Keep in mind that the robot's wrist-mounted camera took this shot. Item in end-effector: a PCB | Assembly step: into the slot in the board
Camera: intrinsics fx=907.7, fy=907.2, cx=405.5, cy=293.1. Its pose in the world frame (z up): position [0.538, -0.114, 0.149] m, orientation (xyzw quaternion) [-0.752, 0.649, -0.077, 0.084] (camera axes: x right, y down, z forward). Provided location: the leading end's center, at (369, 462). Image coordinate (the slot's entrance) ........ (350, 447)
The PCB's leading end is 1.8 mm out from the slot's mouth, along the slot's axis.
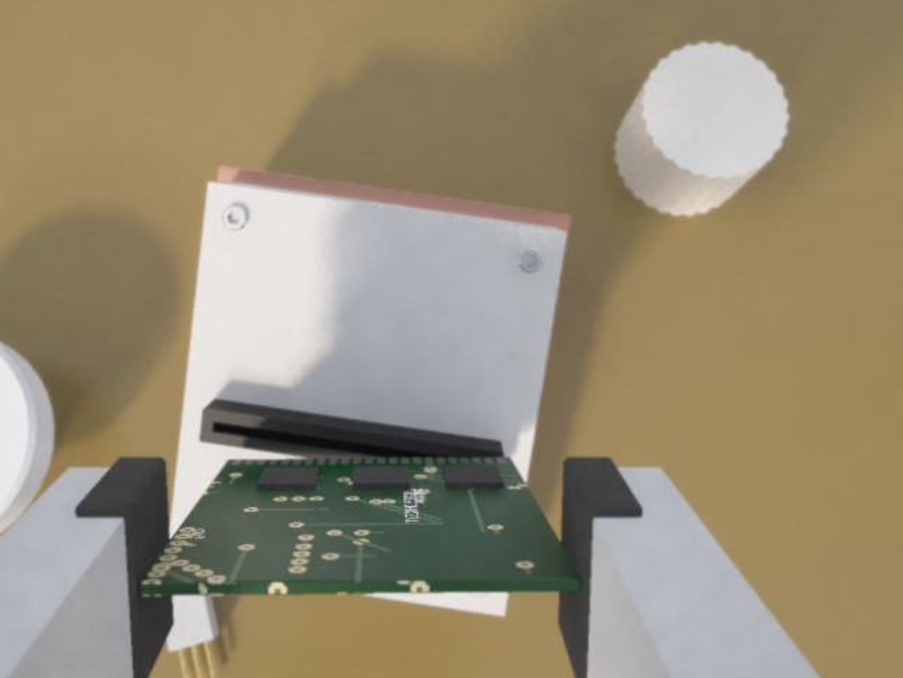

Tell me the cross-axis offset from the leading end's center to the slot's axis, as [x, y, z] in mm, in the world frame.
[1.5, 3.7, 0.6]
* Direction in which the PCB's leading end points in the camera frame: [-0.02, -0.06, 1.00]

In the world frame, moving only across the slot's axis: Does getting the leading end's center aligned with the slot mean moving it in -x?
No

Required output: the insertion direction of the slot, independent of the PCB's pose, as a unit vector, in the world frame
[0.35, 0.00, -0.94]
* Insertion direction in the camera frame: [0.04, -0.13, 0.99]
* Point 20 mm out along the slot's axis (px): (336, 486)

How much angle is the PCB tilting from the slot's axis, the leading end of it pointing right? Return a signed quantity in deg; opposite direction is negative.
-3

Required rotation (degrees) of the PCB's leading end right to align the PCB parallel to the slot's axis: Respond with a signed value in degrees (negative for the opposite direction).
3

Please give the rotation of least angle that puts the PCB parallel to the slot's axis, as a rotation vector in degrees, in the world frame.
[-3, -5, -1]
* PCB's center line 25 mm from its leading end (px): (367, 505)
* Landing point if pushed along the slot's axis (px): (370, 459)

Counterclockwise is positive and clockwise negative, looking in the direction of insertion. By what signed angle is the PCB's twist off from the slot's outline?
+8°

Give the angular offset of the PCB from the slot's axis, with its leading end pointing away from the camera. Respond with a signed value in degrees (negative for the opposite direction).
5

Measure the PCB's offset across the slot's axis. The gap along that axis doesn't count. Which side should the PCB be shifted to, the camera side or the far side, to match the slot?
The camera side, 1.0 mm.

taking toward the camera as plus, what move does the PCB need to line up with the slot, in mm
+1.0 mm
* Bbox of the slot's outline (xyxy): [212, 421, 489, 473]
